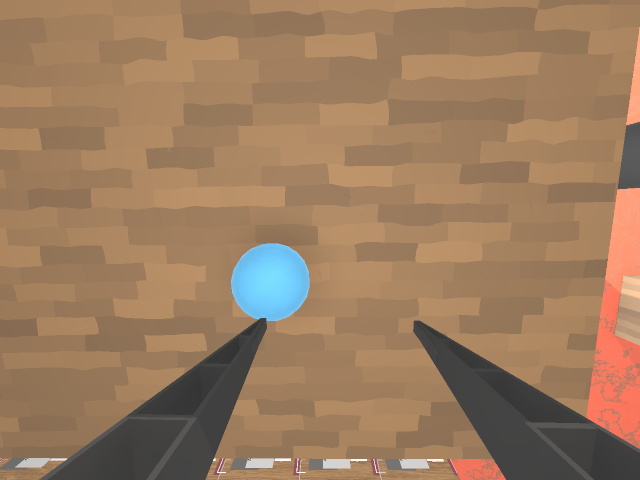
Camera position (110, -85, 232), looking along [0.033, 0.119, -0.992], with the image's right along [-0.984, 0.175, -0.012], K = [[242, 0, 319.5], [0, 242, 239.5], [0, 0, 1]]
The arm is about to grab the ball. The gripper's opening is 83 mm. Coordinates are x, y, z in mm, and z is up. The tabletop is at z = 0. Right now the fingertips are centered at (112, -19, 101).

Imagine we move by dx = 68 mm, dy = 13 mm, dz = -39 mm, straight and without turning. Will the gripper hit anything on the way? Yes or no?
No
